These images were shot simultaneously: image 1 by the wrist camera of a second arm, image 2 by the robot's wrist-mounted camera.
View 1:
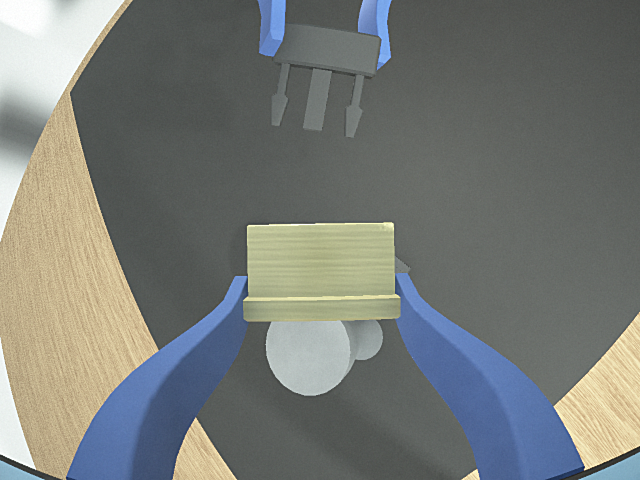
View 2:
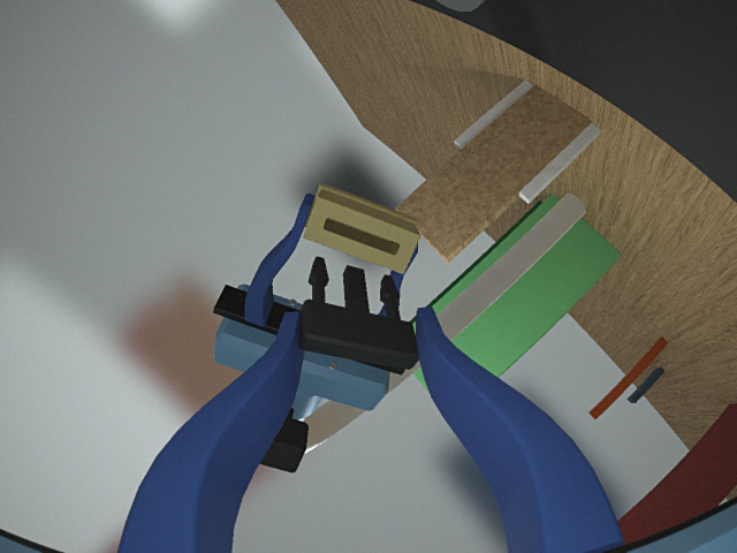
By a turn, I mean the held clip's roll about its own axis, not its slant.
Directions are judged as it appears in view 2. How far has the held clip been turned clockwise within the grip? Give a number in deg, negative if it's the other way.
23.6
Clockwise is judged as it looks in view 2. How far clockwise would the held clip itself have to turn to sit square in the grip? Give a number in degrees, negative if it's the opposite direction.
-23.6
